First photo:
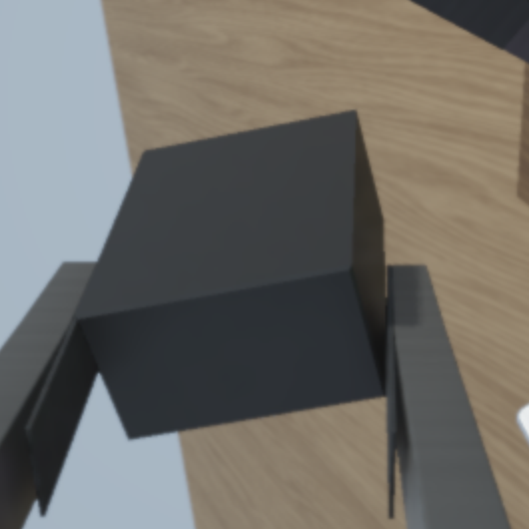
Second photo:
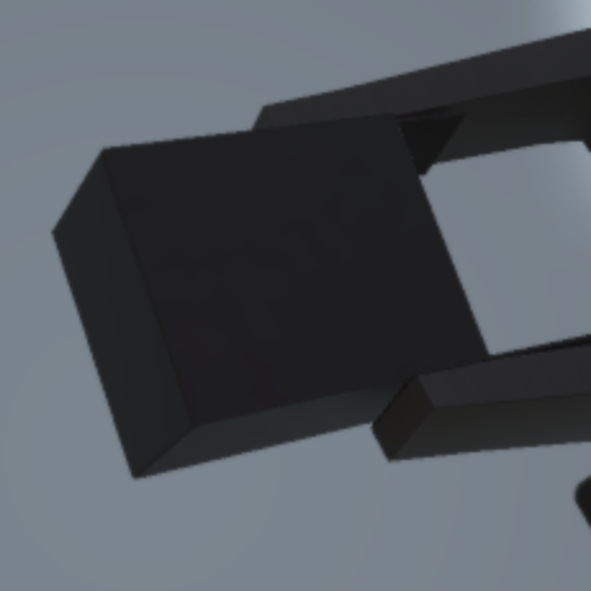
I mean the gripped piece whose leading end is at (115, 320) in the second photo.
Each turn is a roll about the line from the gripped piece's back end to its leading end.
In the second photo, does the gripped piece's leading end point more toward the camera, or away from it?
Toward

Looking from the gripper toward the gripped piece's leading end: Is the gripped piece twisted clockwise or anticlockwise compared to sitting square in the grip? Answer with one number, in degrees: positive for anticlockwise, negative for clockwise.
13

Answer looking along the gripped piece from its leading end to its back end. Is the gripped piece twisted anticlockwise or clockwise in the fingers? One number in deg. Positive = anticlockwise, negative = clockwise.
-13
